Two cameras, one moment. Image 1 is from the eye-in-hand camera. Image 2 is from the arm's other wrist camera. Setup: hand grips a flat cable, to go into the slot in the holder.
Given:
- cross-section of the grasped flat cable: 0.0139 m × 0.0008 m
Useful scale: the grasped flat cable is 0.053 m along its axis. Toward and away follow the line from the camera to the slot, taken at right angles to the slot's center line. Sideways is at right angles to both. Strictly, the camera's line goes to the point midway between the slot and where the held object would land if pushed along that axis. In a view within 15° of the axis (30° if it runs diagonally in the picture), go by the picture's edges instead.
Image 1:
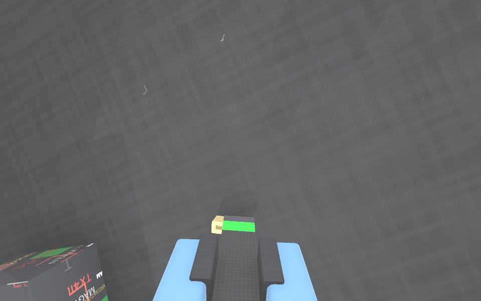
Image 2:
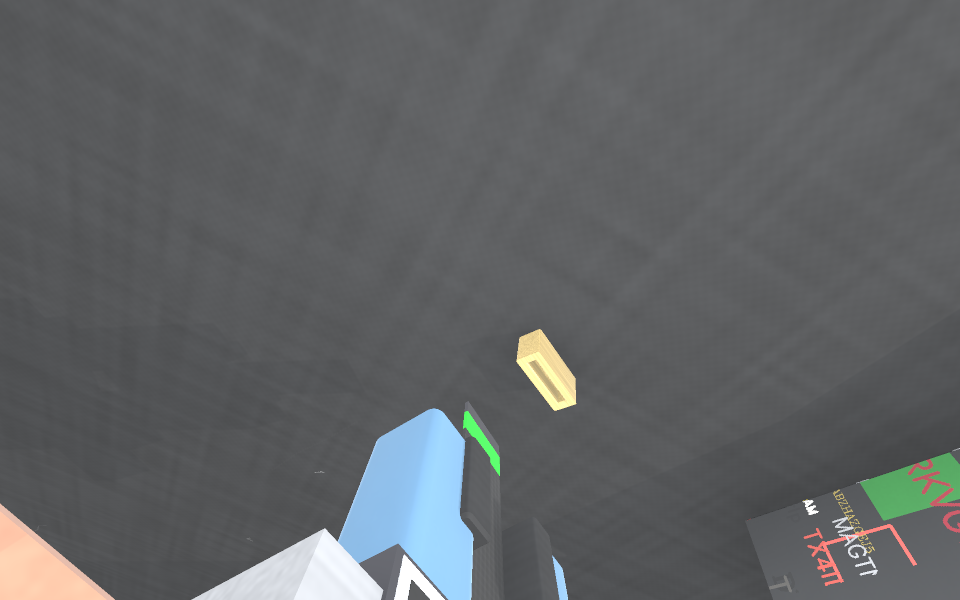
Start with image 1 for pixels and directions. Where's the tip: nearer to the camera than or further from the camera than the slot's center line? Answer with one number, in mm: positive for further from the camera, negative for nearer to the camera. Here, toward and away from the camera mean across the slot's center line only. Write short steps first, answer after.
Image 1: tip at [239, 217], slot at [229, 229]
Image 2: tip at [482, 424], slot at [547, 382]
Let g be the gap along the axis, d the offset away from image 1's camera, and s the offset to the right in image 1
s ≈ 1.6 mm
In image 1 it looks -6.7 mm out along the axis: 0.42 g + 0.91 d - 0.01 s = -6.7
In image 2 it looks 10.5 mm out along the axis: 0.7 g - 0.09 d - 0.71 s = 10.5
Solving: g = 14.8 mm, d = -14.2 mm
=> -14.2

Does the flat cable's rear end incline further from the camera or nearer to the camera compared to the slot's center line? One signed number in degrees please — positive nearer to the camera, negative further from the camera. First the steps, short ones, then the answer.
Tip at [239, 217]
30 mm back along its center line: [237, 270]
If it were straight, that would be at [224, 248]
The difference has a component of 15.4 px further from the camera
At about 2.85 px/mm, that's 15.4 / 2.85 = 5.4 mm
Its rear end leans asin(5.4 / 30) = 10° that way, so its tip points nearer to the camera
=> -10

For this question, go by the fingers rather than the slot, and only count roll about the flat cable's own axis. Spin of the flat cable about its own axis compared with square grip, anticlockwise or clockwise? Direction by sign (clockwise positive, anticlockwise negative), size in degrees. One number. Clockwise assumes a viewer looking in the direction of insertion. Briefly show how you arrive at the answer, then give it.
Across its tip, its midline runs from [224, 216] to [254, 218]
Square in the fingers, that would run from [224, 216] to [254, 217]
So it's rolled about 2° clockwise
=> 2
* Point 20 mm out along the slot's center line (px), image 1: [219, 246]
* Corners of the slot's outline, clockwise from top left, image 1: [215, 225], [243, 228], [243, 232], [215, 229]
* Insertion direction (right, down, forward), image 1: [0.16, -0.04, 0.99]
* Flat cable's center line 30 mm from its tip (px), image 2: [480, 529]
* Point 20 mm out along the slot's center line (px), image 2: [544, 448]
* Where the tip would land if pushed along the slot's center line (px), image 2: [490, 379]
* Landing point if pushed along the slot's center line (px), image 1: [243, 207]
